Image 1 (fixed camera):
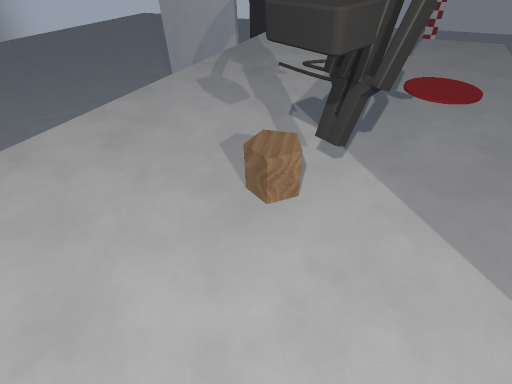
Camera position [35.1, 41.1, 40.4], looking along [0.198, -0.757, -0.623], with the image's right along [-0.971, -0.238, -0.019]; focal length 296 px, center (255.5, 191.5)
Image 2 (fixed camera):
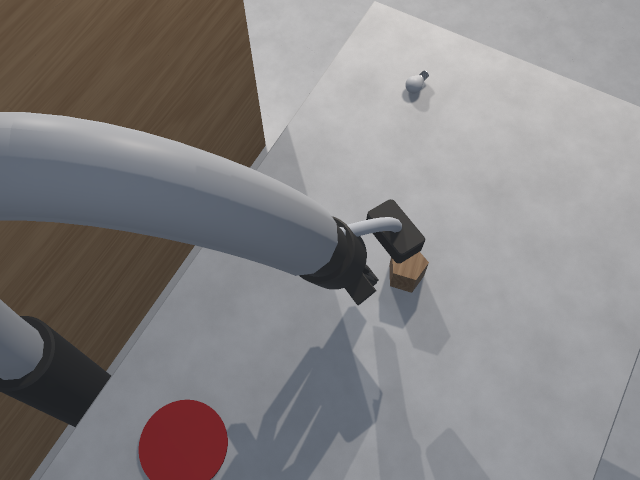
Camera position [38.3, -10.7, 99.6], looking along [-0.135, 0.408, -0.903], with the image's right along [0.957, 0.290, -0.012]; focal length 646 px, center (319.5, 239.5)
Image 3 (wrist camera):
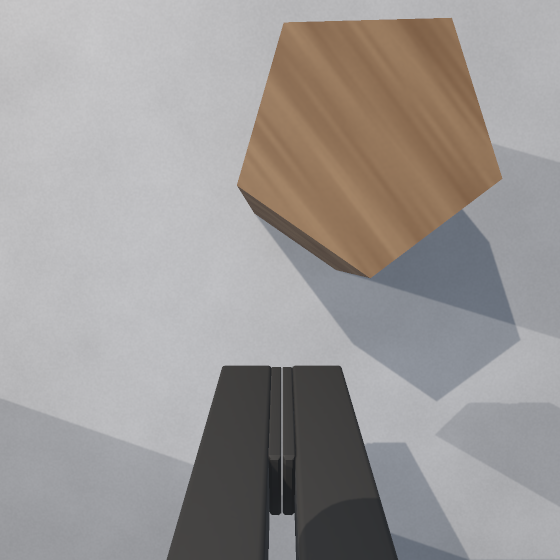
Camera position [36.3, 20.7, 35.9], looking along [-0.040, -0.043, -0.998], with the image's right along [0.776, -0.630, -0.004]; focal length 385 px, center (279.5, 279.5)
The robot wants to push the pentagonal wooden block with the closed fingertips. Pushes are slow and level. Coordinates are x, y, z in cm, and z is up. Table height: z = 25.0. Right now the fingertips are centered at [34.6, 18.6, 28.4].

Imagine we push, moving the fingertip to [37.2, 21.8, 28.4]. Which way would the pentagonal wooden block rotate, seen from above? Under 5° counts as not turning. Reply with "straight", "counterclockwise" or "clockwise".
clockwise

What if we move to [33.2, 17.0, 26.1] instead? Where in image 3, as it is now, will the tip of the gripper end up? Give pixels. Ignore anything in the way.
[278, 443]
